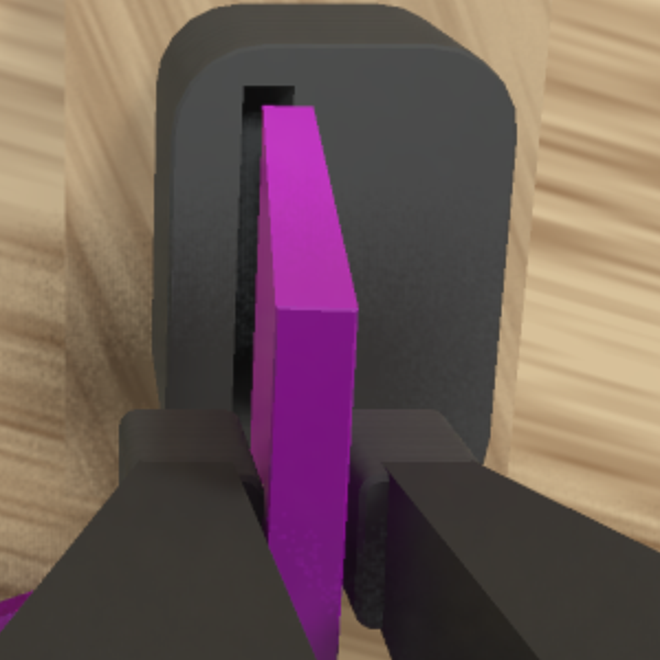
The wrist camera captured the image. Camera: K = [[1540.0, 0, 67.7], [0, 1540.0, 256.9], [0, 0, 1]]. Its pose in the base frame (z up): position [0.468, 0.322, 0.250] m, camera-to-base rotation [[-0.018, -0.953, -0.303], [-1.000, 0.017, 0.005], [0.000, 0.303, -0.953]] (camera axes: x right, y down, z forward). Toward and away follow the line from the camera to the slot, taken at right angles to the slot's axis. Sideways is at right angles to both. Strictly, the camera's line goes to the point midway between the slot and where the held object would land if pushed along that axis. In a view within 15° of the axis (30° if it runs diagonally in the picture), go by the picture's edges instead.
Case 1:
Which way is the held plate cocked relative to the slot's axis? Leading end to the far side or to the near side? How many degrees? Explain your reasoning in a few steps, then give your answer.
If it were straight, the held plate would be seen about 21° from end-on
It's seen about 18° from end-on
Its tail end leans 21 - 18 = 3° to the near side, so its leading end points to the far side
Answer: 3° to the far side

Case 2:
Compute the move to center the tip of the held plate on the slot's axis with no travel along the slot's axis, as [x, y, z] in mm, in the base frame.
[-1.3, 0.1, 0.0]

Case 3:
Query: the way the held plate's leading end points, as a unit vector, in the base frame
[-0.02, -0.11, -0.99]

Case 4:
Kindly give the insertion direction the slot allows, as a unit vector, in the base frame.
[0.00, 0.00, -1.00]

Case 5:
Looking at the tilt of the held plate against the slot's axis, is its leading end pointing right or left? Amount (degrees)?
5° right

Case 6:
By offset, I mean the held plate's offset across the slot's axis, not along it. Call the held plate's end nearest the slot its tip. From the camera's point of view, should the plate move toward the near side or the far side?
Toward the far side.

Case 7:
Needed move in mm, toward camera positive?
-1.2 mm

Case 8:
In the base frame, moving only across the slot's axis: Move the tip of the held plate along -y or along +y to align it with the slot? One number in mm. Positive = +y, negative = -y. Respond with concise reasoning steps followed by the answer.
Move right ≈ -0.6 mm, along [0.37, -0.93, 0.00]
Move to the far side ≈ 1.2 mm, along [-0.93, -0.37, 0.00]
y: -0.6 × -0.93 + 1.2 × -0.37 = 0.1 mm
Answer: 0.1

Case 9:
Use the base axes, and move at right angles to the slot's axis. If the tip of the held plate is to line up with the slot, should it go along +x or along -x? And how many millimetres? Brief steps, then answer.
Move right ≈ -0.6 mm, along [0.37, -0.93, 0.00]
Move to the far side ≈ 1.2 mm, along [-0.93, -0.37, 0.00]
x: -0.6 × 0.37 + 1.2 × -0.93 = -1.3 mm
Answer: 1.3 mm -x
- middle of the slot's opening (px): [261, 262]
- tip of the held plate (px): [280, 294]
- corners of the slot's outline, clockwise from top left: [243, 86], [294, 86], [279, 426], [231, 426]
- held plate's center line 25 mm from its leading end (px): [285, 367]
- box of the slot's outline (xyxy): [231, 86, 294, 426]
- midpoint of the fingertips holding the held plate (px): [280, 477]
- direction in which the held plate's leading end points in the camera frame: [0.11, -0.28, 0.95]
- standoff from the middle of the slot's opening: 17.0 mm
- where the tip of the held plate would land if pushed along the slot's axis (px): [263, 252]
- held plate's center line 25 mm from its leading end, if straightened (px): [311, 372]
